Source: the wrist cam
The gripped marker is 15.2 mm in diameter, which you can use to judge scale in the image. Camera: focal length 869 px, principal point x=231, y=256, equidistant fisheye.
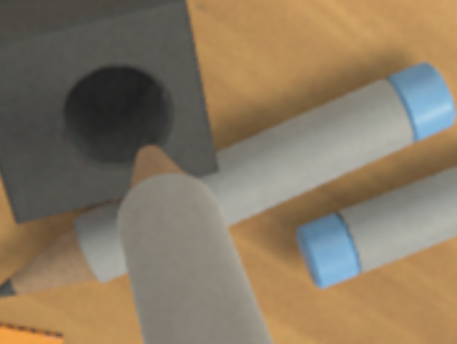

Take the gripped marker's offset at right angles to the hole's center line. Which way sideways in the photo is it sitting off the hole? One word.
right

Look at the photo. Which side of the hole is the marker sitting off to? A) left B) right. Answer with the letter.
B

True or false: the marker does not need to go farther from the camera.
True

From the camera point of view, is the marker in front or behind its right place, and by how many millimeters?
Behind, 5 mm

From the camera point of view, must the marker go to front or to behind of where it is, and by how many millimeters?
To front, 5 mm

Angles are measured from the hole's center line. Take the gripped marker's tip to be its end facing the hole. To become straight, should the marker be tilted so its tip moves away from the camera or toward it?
It should be tilted so its tip moves away from the camera.
